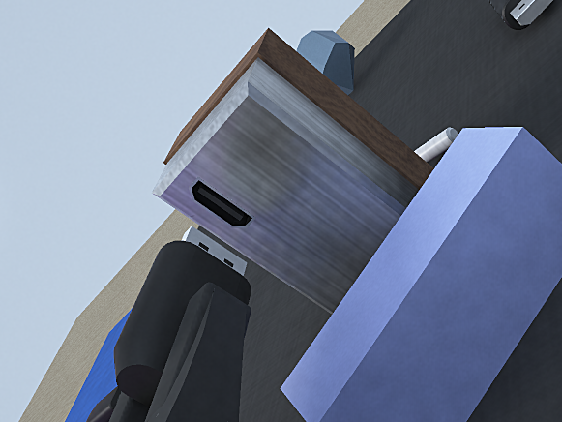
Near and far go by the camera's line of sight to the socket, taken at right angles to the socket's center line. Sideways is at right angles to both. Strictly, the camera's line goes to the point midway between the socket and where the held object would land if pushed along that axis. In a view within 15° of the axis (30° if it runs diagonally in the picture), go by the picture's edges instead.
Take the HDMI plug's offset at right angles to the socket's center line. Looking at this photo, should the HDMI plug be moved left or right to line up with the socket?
It should be moved left.

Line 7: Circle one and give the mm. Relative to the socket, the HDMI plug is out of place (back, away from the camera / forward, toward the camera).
Back, away from the camera, 3.3 mm

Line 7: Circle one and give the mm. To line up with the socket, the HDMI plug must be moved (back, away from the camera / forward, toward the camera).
Forward, toward the camera, 3.3 mm
